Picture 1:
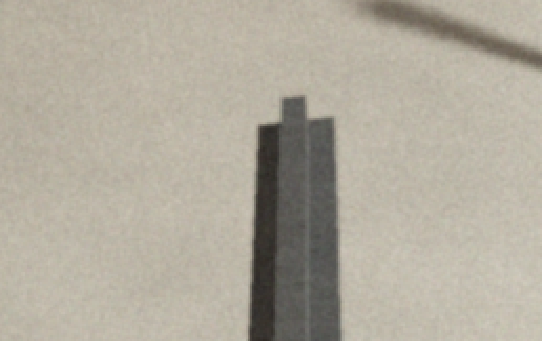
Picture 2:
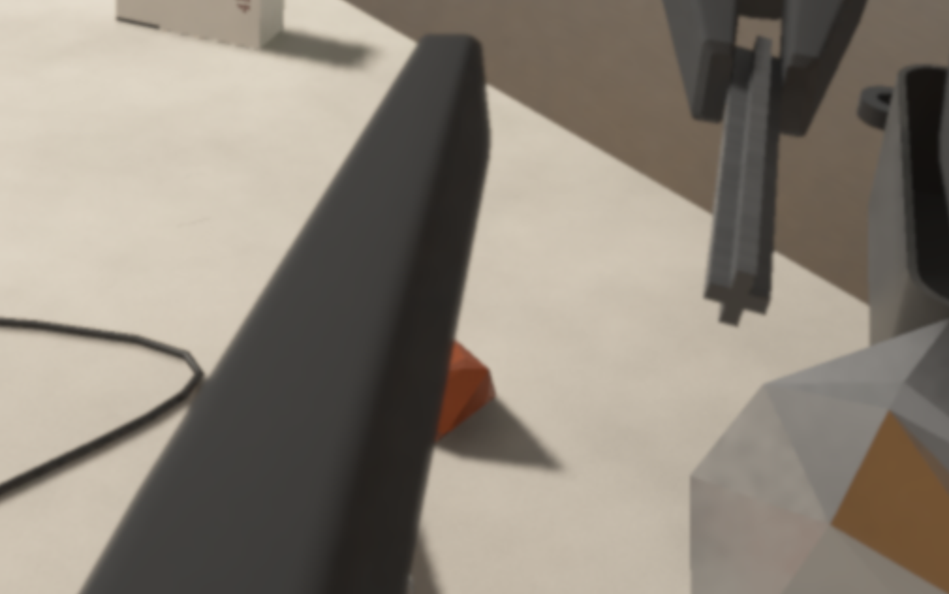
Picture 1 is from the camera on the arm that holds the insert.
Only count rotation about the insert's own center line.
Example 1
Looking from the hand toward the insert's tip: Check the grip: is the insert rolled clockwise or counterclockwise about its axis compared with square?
Counterclockwise
